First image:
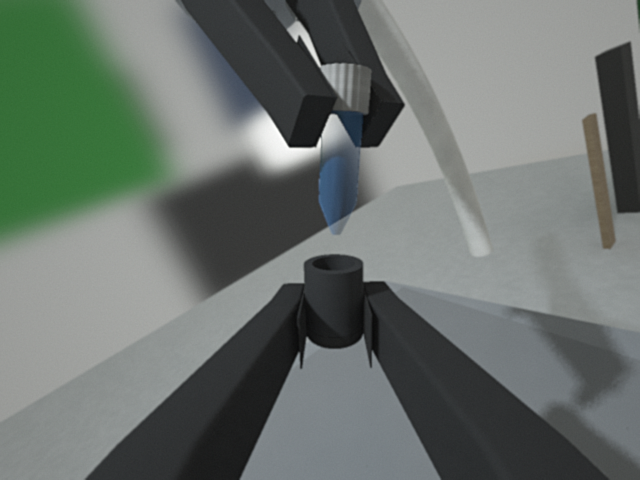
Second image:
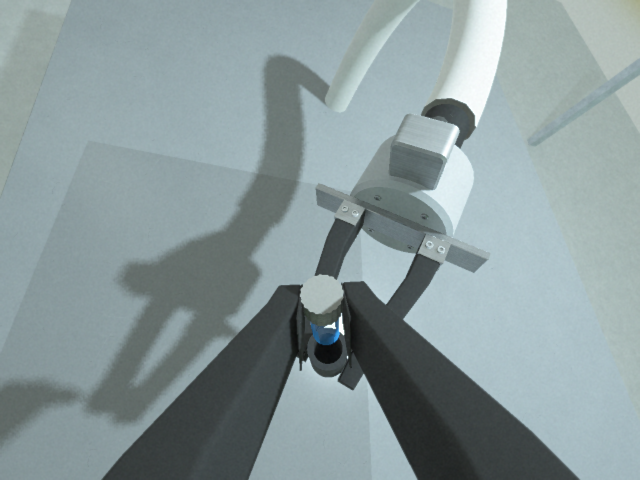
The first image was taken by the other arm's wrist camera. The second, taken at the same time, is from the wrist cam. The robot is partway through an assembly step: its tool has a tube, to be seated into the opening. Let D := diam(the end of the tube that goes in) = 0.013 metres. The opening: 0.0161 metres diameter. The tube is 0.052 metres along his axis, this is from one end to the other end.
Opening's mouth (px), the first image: (333, 263)
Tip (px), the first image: (336, 233)
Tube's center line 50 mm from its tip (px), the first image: (344, 78)
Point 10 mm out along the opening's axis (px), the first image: (333, 237)
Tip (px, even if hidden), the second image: (327, 339)
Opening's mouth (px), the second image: (327, 348)
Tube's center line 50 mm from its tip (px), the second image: (322, 296)
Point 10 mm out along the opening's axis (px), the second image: (327, 343)
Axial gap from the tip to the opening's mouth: 11.6 mm
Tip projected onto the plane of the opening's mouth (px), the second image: (327, 344)
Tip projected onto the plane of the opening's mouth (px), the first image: (336, 264)

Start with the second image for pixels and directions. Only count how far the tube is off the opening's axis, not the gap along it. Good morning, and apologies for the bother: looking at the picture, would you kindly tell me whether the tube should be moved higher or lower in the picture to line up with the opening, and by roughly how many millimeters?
Lower, by 2.0 mm

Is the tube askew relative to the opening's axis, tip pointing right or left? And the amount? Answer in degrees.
Right, 1°

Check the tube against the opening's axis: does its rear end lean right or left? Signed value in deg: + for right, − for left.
-1

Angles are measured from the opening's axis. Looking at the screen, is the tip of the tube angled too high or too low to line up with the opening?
Too low

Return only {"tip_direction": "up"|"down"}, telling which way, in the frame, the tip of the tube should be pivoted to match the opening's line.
{"tip_direction": "up"}
